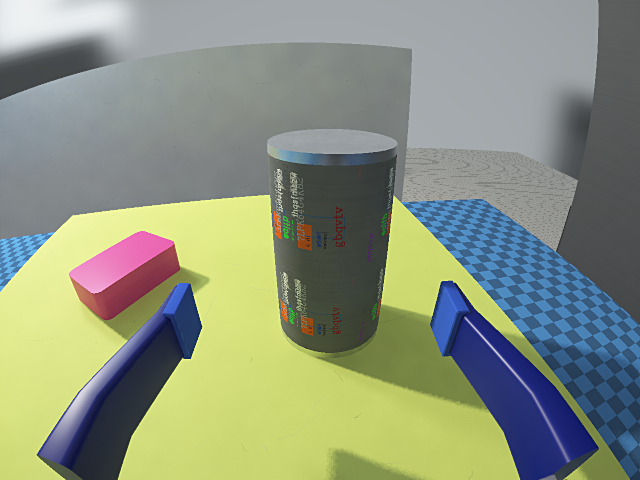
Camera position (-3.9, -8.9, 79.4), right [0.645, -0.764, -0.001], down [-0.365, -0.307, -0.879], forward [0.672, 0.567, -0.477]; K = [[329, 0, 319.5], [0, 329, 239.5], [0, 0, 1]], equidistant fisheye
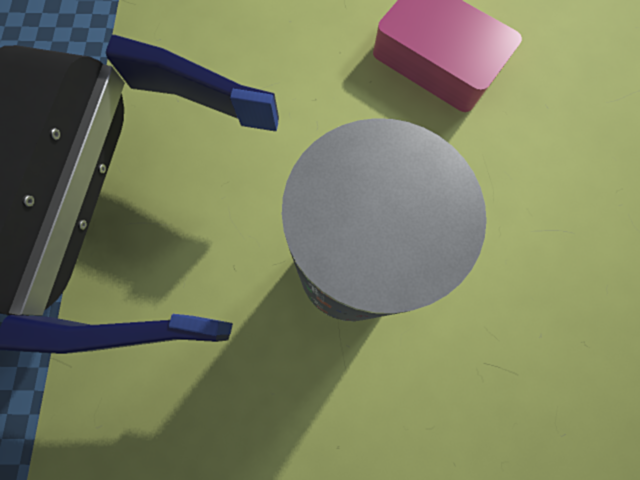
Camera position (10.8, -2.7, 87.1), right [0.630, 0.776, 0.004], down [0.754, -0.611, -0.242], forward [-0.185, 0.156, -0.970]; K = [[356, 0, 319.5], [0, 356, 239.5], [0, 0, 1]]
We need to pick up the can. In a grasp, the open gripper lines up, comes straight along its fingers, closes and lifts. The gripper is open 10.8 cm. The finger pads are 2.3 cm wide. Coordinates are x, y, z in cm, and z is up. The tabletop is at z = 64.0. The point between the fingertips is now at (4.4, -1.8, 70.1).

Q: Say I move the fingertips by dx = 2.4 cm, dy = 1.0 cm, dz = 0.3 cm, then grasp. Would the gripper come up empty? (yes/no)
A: yes

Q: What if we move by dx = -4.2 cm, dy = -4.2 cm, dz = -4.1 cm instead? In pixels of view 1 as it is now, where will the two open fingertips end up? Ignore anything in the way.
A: (197, 467) and (455, 461)

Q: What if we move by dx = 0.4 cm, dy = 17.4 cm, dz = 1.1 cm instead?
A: (101, 199) and (216, 192)
